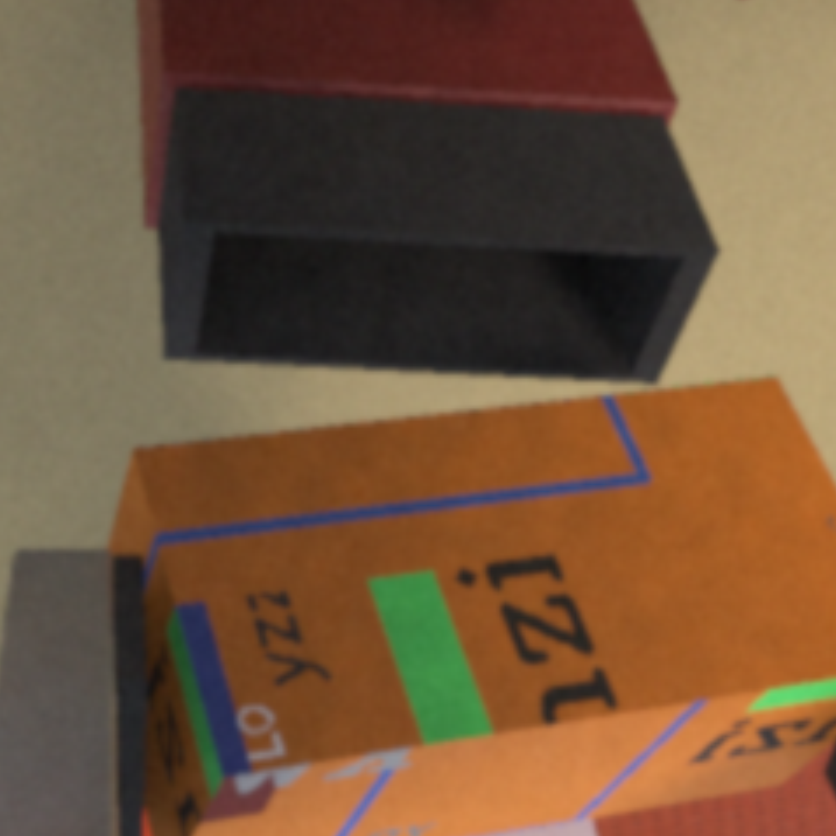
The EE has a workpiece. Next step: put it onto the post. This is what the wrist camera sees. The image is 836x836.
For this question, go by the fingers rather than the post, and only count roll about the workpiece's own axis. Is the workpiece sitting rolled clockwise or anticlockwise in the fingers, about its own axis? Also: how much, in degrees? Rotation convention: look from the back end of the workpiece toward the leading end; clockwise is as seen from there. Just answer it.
Clockwise, 7°
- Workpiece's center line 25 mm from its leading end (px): (530, 761)
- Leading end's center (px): (424, 488)
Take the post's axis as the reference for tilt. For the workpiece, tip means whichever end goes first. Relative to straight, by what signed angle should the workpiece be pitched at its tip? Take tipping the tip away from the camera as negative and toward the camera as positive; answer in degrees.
-13°
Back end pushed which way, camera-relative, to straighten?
Toward the camera.
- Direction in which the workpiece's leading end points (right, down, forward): [-0.21, -0.83, 0.52]
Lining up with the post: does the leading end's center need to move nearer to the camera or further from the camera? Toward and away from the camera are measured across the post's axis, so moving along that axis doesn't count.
Nearer
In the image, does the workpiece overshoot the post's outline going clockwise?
Yes.
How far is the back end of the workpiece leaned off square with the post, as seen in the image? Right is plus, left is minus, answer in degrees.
9°
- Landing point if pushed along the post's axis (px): (393, 321)
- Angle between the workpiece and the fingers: 25°
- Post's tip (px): (432, 307)
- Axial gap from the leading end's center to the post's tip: 2.1 cm
